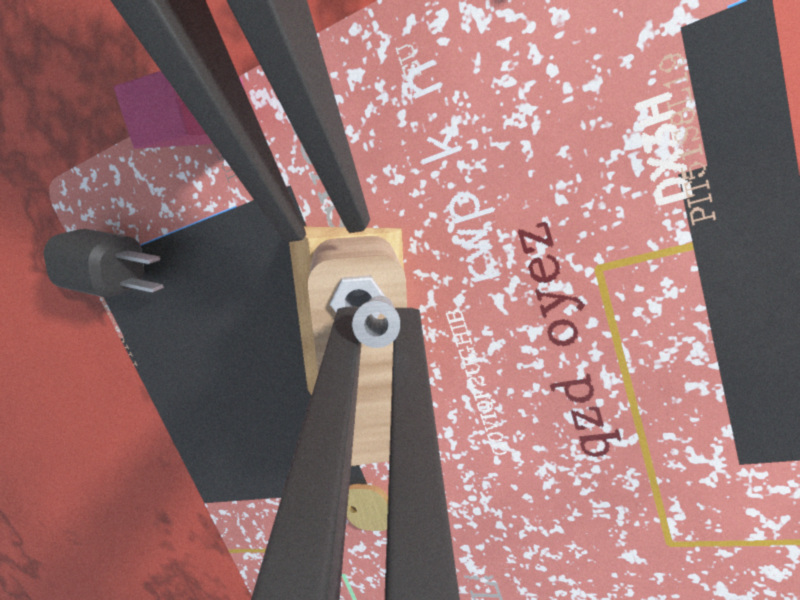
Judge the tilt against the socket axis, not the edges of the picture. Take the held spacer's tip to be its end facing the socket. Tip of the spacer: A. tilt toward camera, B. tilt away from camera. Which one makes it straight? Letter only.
A

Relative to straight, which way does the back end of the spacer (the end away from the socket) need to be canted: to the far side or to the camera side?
Far side

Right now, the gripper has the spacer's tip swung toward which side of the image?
Right

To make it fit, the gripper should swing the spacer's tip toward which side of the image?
Left

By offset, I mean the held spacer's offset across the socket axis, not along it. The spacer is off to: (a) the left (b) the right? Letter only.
b

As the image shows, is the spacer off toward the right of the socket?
Yes
